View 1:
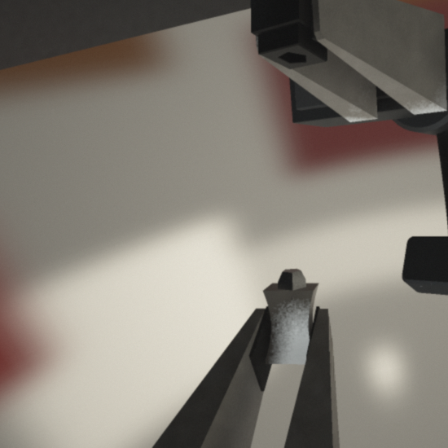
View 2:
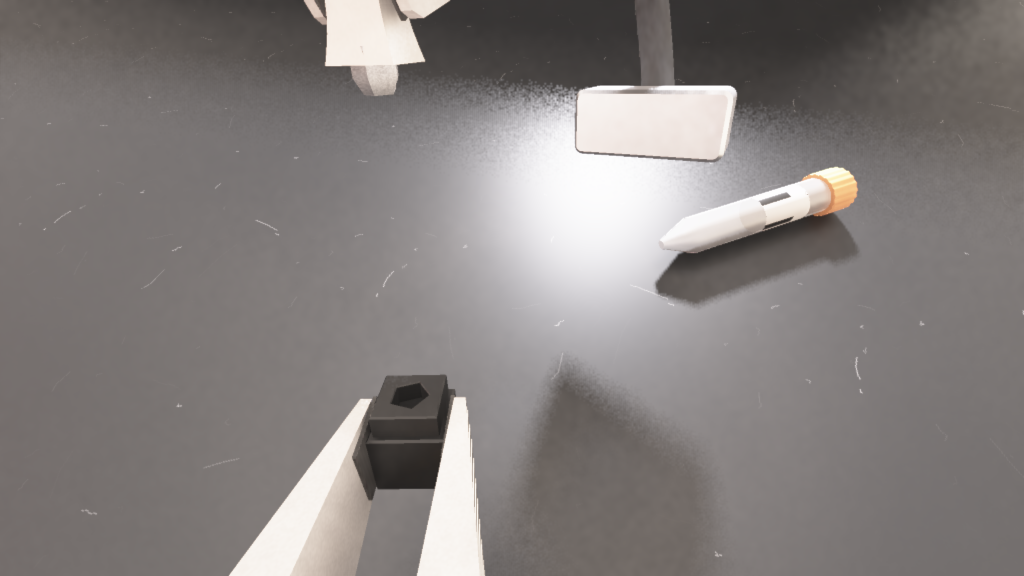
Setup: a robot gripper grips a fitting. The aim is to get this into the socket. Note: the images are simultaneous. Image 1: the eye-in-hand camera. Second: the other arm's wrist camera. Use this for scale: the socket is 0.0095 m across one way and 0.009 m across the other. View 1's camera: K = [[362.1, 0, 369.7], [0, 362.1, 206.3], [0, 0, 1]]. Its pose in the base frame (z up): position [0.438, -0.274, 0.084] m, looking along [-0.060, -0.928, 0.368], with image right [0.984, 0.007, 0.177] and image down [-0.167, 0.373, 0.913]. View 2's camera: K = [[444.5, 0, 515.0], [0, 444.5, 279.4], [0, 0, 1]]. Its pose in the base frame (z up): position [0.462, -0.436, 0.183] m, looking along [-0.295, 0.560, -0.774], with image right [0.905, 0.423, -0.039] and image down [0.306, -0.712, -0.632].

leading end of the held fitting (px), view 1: (291, 270)
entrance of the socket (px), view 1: (293, 58)
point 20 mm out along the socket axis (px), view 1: (294, 118)
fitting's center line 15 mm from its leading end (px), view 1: (292, 316)
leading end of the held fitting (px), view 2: (380, 94)
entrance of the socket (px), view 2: (409, 394)
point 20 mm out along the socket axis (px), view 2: (397, 328)
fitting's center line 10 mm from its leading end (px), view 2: (370, 34)
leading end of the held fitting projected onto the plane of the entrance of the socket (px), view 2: (426, 378)
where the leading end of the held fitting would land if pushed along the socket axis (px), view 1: (289, 49)

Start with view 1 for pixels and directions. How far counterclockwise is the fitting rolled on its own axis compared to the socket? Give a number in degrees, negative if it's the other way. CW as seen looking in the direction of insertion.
-24.4

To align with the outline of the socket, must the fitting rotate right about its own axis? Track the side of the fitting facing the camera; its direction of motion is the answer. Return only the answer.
no

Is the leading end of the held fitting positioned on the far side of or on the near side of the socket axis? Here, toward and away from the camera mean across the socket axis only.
near side

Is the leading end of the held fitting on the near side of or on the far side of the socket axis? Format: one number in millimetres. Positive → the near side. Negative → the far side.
6.8

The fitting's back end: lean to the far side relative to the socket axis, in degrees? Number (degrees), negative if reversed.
1.1
